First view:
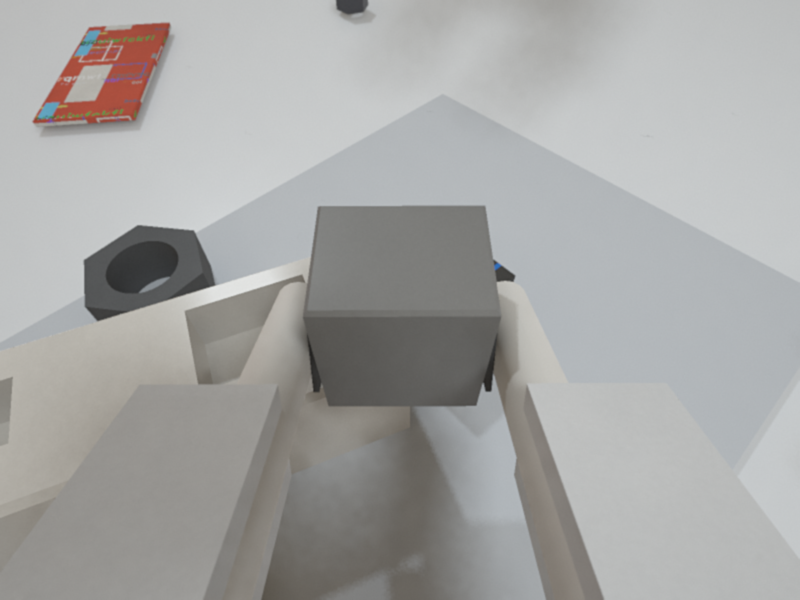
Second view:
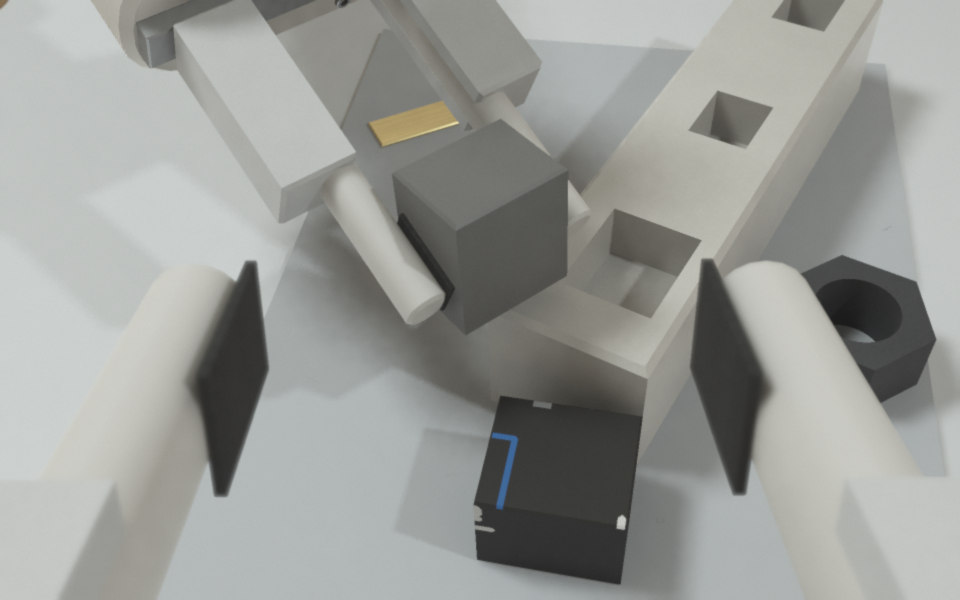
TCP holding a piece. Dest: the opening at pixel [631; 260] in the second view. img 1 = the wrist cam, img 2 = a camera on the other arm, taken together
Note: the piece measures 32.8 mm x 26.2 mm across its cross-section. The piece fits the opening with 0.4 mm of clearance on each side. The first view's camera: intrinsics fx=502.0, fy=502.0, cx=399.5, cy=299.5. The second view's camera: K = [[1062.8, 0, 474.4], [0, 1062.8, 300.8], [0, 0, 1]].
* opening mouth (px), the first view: (255, 328)
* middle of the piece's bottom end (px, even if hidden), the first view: (402, 356)
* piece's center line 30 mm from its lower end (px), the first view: (401, 278)
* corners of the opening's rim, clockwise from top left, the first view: (184, 310), (302, 274), (330, 347), (199, 392)
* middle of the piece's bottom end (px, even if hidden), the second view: (486, 279)
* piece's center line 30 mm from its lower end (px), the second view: (480, 191)
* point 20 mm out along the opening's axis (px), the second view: (637, 206)
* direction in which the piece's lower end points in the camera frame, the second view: [0.06, 0.69, 0.73]
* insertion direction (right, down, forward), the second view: [0.03, 0.68, 0.73]
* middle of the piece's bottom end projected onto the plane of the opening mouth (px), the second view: (487, 297)
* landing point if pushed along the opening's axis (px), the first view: (402, 371)

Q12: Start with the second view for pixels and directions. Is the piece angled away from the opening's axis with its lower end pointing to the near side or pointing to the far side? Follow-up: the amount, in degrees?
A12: near side, 1°

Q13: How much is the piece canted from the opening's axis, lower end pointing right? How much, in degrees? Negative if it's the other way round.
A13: 1

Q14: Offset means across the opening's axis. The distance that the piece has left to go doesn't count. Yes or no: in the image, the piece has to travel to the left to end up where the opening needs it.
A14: No

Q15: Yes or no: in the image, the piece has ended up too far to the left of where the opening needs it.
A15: Yes

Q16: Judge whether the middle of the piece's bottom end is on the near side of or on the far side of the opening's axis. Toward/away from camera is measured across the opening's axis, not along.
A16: near side

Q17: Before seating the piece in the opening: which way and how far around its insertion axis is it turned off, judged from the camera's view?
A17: clockwise 22°
